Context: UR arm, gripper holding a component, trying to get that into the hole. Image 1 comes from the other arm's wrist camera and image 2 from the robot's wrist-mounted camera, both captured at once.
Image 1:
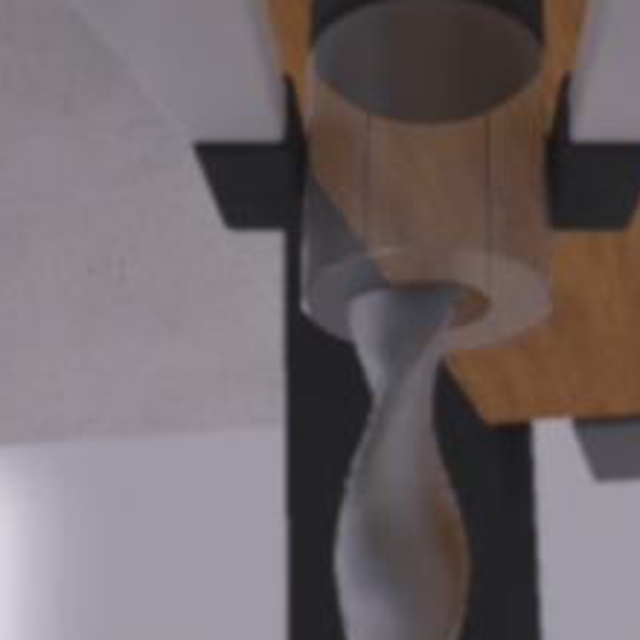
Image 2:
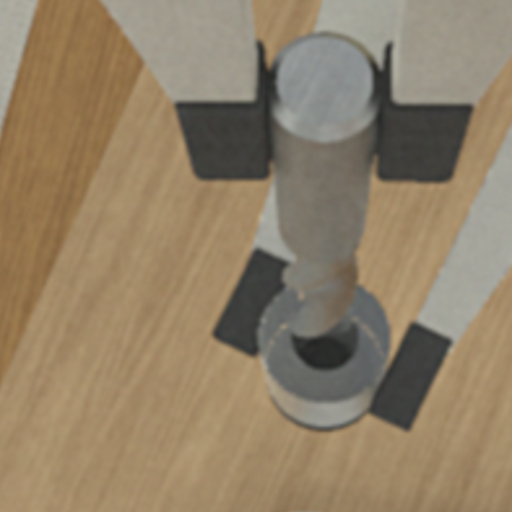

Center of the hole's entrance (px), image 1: [427, 306]
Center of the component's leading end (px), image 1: [403, 297]
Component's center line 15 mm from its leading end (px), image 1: [403, 450]
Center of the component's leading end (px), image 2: [319, 321]
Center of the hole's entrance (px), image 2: [325, 338]
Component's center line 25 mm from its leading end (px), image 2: [320, 283]
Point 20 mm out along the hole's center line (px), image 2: [326, 310]
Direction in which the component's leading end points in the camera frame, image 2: [0.00, 0.16, 0.99]
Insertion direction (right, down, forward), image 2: [0.00, 0.16, 0.99]
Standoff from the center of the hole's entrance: 0.2 mm
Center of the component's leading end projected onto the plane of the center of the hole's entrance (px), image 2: [319, 322]
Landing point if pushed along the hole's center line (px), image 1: [403, 296]

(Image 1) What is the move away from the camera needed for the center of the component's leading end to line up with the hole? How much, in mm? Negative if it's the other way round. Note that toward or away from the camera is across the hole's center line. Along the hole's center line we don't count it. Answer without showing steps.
+2.2

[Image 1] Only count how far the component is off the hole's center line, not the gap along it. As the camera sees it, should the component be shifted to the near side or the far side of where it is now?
the far side
